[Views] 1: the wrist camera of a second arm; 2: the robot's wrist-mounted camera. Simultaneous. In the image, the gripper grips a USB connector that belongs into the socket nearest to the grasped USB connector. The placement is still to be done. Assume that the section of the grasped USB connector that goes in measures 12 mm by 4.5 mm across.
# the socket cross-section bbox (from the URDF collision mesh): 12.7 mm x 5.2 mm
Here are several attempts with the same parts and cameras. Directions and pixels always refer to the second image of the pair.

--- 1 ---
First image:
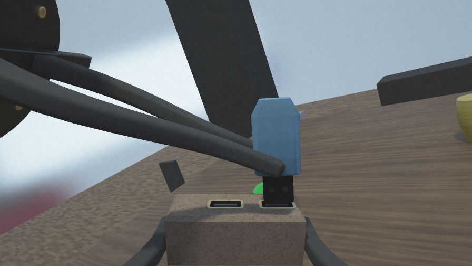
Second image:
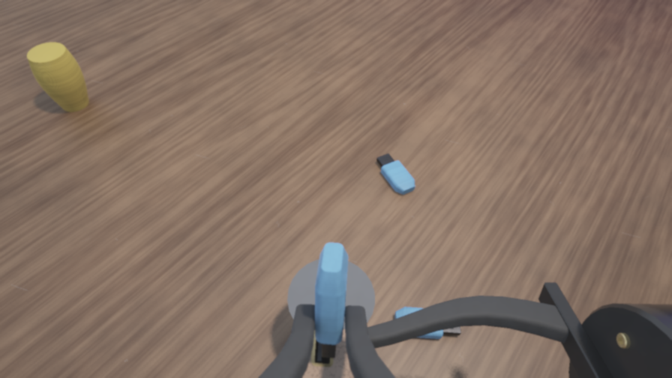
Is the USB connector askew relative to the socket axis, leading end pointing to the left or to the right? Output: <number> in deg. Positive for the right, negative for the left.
4.4

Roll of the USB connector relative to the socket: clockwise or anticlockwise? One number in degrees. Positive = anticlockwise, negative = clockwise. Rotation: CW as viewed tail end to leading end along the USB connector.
-4.0

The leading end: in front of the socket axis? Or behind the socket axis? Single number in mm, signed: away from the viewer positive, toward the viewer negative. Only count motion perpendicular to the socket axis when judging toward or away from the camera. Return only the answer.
0

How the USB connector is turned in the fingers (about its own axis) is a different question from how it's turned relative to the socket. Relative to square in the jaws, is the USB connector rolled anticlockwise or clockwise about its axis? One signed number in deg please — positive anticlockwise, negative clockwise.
-4.0

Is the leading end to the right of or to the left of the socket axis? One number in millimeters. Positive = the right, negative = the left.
2

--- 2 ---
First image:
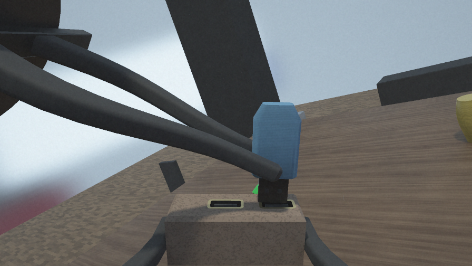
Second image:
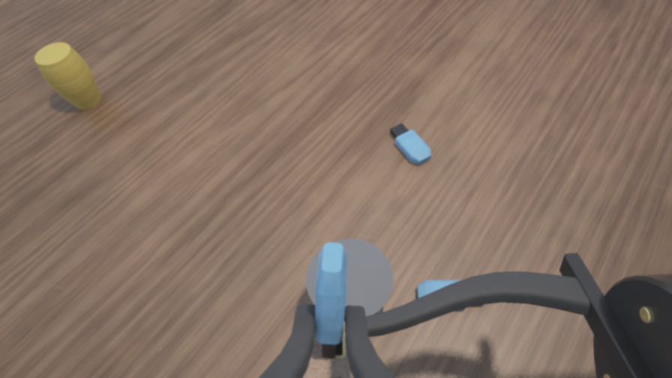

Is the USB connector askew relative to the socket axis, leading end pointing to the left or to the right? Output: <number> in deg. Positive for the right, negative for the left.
-1.2

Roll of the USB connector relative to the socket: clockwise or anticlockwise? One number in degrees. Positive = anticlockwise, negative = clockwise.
-2.4

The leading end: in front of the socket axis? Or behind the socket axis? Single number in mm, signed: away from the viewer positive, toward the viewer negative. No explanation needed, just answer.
-2

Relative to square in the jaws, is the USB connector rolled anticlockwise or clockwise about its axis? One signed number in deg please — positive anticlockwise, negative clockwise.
-2.4

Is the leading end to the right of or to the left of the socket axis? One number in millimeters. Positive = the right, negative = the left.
-2
